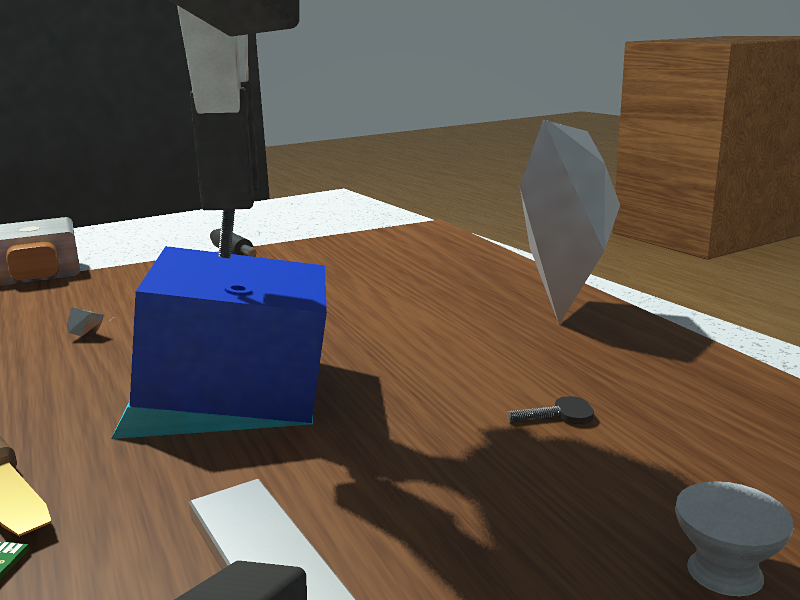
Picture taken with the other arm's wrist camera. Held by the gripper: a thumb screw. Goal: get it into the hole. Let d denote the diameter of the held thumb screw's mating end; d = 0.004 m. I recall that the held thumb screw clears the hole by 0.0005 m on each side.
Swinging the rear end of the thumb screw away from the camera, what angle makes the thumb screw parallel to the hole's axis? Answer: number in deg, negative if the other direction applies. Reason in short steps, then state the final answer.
If it were straight, the thumb screw would be seen about 73° from end-on
It's seen about 73° from end-on
Its rear end leans 73 - 73 = 0°
Answer: 0
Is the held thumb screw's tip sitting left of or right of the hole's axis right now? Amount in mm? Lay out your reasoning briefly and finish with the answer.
Tip at x=224, y=256, hole at x=238, y=288
Gap along the axis ≈ 9.7 mm
Pushed straight in, it lands at x=221, y=286
Its miss has a component of 16.6 px left
Scale that way ≈ 3.23 px/mm
Offset = 16.6 / 3.23 = 5.1 mm
Answer: 5.1 mm left
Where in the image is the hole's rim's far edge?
x=238, y=285
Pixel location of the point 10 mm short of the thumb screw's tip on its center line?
x=227, y=226
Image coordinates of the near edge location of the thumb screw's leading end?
x=224, y=258
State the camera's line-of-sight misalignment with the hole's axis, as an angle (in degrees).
71
